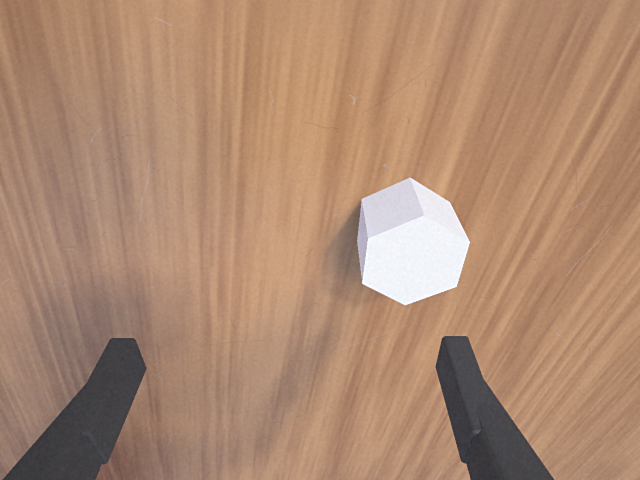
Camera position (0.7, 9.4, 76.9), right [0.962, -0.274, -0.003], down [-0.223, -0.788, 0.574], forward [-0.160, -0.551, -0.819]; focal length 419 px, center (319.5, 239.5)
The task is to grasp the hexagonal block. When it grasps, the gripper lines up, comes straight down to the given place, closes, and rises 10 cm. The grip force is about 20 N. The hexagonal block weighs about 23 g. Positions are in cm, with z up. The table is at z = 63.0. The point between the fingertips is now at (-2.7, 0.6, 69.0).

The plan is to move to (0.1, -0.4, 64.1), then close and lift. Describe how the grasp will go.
It's held firmly, and lifts cleanly.

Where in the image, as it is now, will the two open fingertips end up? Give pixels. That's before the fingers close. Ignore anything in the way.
(264, 255) and (485, 254)

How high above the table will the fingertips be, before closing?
1.1 cm

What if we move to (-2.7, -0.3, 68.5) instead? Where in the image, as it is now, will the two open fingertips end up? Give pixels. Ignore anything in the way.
(161, 359) and (437, 357)

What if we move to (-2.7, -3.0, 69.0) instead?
(196, 422) and (451, 421)

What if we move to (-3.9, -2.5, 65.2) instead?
(186, 334) and (395, 333)

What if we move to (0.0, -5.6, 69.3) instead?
(296, 461) and (539, 461)

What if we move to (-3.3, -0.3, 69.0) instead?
(140, 376) and (422, 375)

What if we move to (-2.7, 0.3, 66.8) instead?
(168, 306) and (424, 304)
